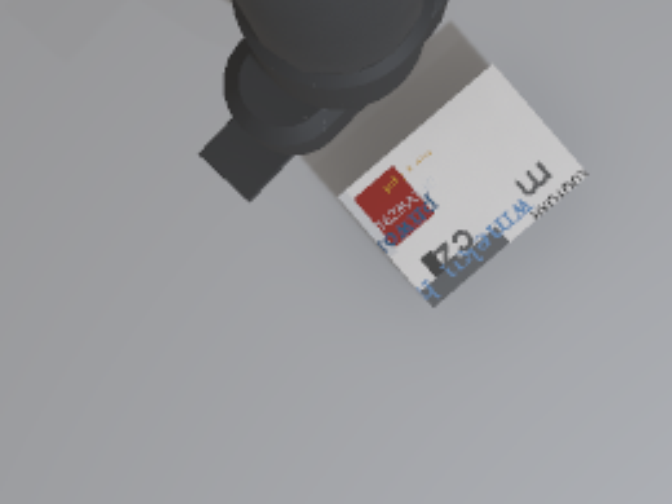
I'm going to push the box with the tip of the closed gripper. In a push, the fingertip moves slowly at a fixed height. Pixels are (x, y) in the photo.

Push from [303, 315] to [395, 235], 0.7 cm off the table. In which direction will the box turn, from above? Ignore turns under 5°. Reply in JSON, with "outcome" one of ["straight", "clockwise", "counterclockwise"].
{"outcome": "straight"}
